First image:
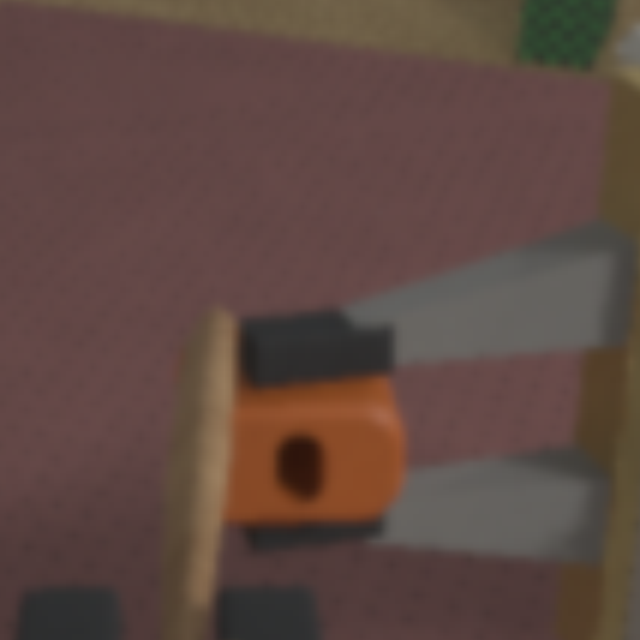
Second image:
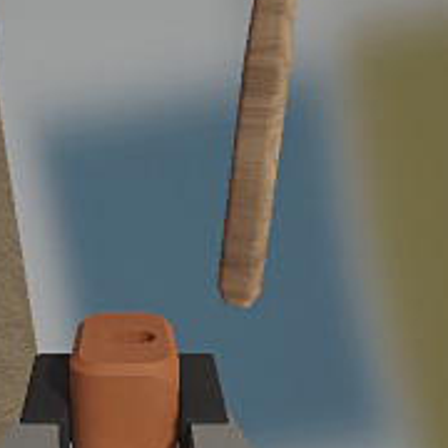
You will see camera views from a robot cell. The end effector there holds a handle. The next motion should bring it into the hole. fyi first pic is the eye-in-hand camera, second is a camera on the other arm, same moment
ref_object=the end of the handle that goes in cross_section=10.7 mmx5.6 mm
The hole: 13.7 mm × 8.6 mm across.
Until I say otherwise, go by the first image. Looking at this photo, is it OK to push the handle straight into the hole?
Not yet. Swing the handle's back end 3° right and 5° away from the camera, pivoting on its leading end. Roll it 32° counterclockwise, as seen from its back end. Move the handle 12 mm right and 29 mm away from the camera. Then push it straight in.
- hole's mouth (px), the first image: (300, 469)
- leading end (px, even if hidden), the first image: (209, 331)
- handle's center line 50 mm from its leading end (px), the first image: (198, 450)
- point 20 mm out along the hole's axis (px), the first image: (310, 528)
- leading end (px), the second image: (236, 304)
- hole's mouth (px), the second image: (124, 336)
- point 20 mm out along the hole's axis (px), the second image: (124, 247)
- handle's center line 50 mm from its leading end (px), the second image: (263, 88)
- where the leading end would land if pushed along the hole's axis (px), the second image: (235, 316)
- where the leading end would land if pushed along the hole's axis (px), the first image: (208, 324)
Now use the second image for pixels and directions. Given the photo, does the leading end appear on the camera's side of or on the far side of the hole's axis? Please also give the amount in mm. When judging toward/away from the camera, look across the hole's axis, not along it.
far side, 18 mm
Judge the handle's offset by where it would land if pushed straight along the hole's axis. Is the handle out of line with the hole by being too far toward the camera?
No
